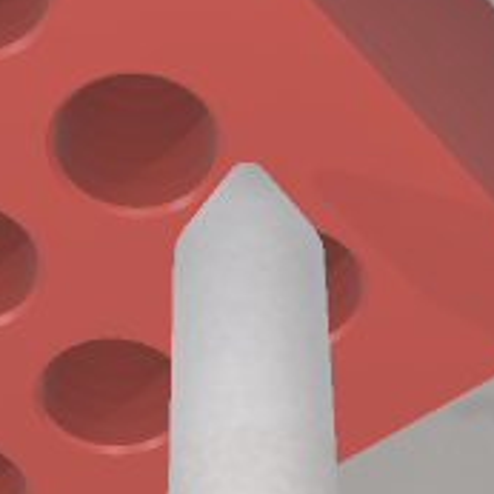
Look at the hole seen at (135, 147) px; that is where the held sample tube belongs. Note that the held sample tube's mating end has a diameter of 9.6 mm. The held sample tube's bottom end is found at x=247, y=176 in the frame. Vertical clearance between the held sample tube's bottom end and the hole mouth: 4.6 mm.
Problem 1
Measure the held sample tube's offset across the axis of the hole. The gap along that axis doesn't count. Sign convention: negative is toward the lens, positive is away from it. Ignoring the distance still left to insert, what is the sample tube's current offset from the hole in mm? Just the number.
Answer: -1.1

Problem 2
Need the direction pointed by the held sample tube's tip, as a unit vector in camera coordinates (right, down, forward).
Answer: [-0.01, -0.71, 0.70]

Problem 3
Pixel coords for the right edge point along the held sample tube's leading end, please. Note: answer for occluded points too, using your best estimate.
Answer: x=265, y=176

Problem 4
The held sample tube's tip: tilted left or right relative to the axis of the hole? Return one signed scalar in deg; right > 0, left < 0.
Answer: 0.0

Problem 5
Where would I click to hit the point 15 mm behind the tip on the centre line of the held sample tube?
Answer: x=250, y=324

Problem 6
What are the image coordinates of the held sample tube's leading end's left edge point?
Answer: x=229, y=176

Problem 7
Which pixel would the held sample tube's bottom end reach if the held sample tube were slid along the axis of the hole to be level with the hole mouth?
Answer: x=246, y=136

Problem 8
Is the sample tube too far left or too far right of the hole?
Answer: right

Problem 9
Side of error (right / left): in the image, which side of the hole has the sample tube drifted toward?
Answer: Right
